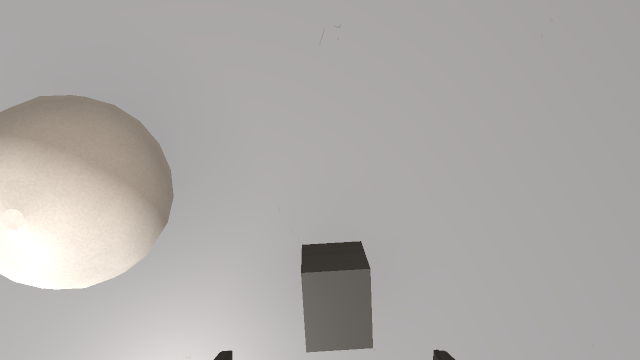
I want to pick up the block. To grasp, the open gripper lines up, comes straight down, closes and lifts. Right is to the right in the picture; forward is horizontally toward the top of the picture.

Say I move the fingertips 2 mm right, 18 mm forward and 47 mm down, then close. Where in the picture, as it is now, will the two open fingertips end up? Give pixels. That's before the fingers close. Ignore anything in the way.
(252, 257) and (410, 258)

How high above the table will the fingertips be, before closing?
8 mm

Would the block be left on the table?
No.

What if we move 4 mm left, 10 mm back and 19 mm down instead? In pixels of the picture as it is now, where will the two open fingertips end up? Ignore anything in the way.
(231, 350) and (409, 350)
